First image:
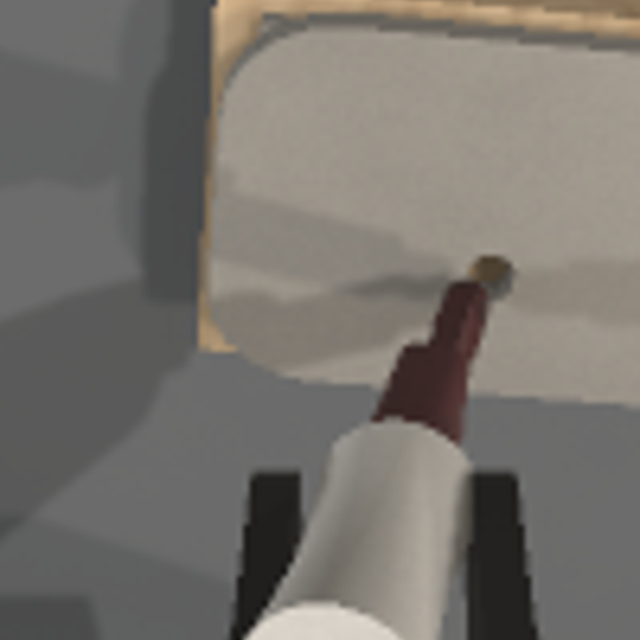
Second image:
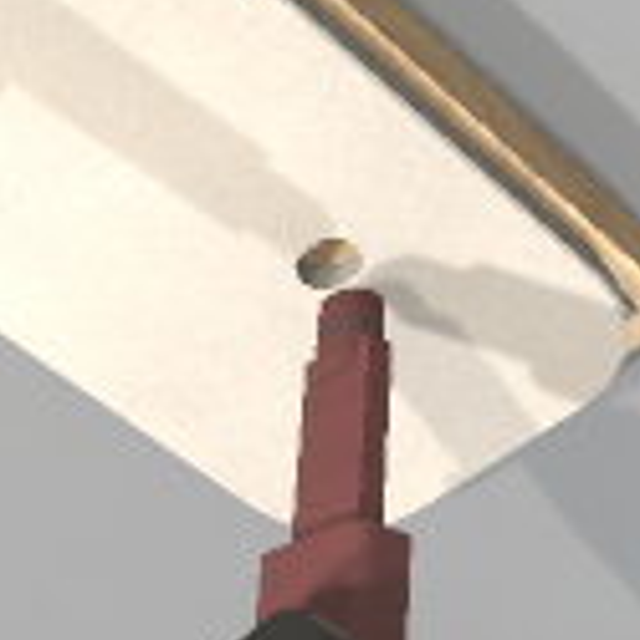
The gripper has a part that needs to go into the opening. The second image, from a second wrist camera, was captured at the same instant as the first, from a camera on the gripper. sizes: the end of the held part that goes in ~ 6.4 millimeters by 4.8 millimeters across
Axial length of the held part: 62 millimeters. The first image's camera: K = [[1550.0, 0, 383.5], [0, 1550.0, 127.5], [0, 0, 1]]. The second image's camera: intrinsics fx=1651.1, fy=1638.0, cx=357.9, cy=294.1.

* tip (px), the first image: [466, 306]
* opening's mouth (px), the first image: [489, 279]
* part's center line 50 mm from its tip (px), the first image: [369, 585]
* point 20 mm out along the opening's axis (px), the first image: [502, 416]
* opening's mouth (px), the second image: [329, 264]
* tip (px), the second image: [352, 302]
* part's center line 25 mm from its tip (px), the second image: [333, 565]
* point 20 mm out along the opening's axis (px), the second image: [316, 417]
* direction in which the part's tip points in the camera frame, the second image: [0.06, -0.86, 0.50]
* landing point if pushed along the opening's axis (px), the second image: [353, 276]
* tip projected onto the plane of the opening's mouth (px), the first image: [464, 282]
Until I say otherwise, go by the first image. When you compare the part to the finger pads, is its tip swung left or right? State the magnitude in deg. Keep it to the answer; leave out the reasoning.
right, 11 degrees
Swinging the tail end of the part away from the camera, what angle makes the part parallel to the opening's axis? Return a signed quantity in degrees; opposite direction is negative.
18
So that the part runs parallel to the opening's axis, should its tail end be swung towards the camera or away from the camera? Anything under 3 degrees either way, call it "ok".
away
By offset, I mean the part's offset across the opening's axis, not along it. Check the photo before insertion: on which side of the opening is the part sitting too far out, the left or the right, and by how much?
The left, 2.6 mm
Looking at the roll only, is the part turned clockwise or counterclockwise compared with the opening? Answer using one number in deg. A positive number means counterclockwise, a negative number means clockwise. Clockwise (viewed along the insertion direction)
3
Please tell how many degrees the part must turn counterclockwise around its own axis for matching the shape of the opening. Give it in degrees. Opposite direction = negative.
-3
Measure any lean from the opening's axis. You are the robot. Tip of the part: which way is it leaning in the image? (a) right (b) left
a
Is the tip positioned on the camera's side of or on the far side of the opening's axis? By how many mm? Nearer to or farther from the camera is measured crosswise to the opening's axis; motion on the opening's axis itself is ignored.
far side, 0.1 mm
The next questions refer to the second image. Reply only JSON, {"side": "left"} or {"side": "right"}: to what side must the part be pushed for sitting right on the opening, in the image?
{"side": "left"}
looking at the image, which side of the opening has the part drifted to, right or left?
right
